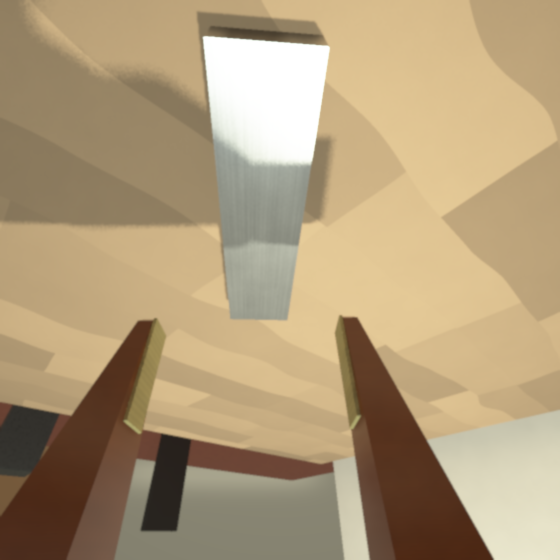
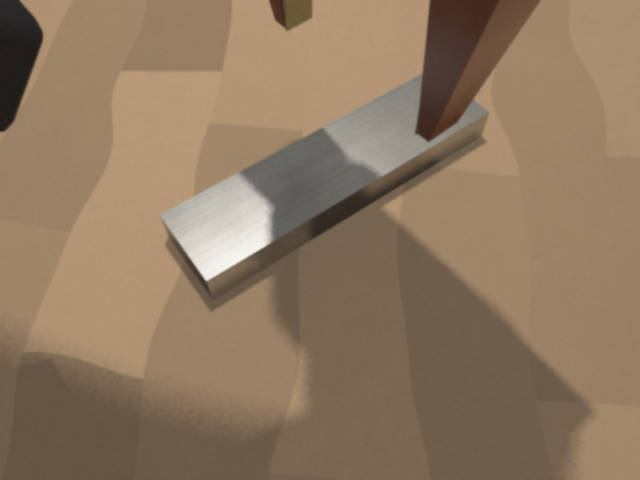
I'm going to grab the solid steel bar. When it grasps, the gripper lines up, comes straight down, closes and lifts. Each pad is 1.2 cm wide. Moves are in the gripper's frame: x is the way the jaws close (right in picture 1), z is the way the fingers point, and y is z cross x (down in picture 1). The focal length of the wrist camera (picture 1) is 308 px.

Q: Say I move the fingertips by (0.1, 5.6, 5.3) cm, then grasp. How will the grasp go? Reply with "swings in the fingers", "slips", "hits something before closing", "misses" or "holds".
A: swings in the fingers

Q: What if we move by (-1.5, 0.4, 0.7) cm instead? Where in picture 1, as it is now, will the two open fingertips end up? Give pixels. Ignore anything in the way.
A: (131, 318) and (296, 316)

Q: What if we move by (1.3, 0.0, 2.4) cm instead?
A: (206, 277) and (358, 275)

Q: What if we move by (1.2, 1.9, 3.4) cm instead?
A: (213, 288) and (345, 286)

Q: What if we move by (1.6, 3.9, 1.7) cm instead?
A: (224, 339) and (353, 337)

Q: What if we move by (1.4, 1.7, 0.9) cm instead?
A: (210, 329) and (359, 327)

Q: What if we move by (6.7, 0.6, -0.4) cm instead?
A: (340, 340) and (509, 337)
